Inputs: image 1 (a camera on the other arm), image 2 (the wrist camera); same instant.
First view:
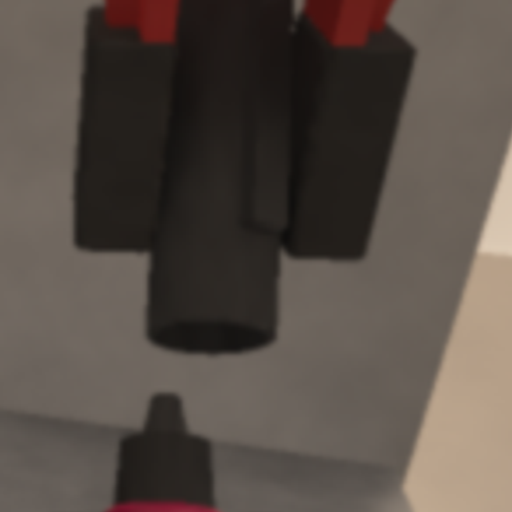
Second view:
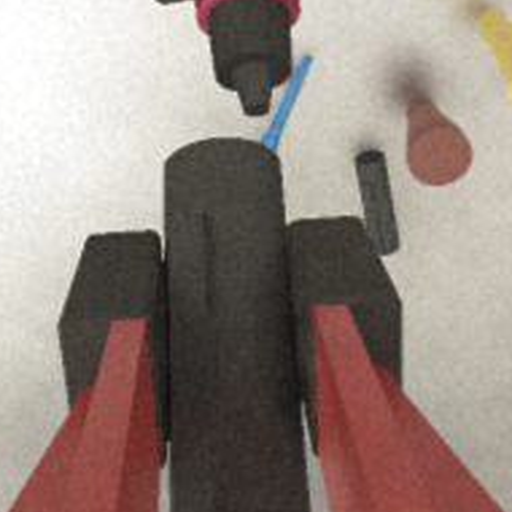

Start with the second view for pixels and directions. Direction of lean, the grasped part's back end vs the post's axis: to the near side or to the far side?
near side
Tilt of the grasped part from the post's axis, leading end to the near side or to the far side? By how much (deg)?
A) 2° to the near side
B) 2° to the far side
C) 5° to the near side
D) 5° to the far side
D
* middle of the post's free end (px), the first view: [165, 397]
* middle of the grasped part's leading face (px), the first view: [210, 338]
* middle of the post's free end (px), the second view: [256, 111]
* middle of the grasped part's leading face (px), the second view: [221, 167]
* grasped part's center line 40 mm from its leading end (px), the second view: [238, 487]
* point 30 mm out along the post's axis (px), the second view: [276, 336]
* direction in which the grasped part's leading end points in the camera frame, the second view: [-0.04, -0.90, 0.42]
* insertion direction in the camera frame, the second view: [-0.06, -0.94, 0.34]
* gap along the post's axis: 7.5 mm
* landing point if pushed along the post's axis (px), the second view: [218, 114]
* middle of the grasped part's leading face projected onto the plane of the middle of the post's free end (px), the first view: [209, 399]
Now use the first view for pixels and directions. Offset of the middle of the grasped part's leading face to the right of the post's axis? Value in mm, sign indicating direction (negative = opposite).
4.9
